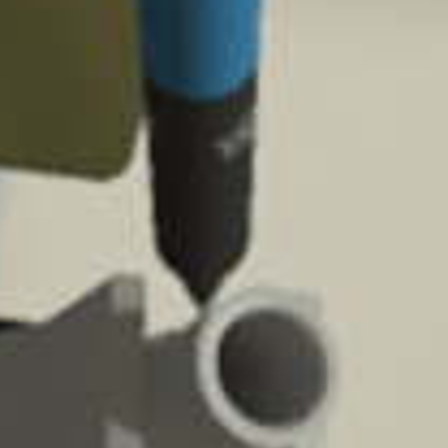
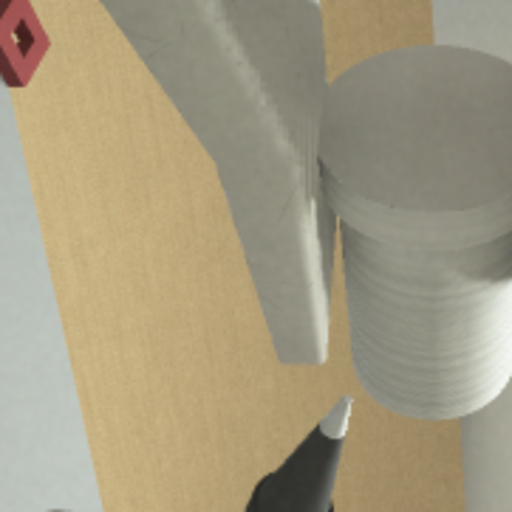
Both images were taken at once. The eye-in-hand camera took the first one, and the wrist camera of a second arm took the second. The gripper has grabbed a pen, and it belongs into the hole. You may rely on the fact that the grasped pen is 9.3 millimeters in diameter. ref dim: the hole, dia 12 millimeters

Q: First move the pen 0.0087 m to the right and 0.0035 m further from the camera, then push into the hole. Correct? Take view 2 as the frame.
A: No. Tilt the pen's back end 21 degrees to the right and 4 degrees further from the camera, pivoting on its leading end. Then make that move, and push it straight in.
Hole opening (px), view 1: (270, 364)
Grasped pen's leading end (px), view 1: (202, 311)
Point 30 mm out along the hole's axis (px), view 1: (393, 291)
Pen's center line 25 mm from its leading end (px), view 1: (201, 213)
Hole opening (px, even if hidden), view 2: (433, 351)
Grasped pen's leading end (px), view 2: (347, 398)
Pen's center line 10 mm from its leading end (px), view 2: (318, 454)
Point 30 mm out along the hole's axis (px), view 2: (432, 496)
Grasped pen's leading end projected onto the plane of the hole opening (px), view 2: (346, 384)
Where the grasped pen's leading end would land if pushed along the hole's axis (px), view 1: (194, 316)
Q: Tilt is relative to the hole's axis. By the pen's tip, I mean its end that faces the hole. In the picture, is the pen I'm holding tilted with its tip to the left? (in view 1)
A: No
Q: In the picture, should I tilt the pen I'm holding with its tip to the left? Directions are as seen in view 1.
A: Yes
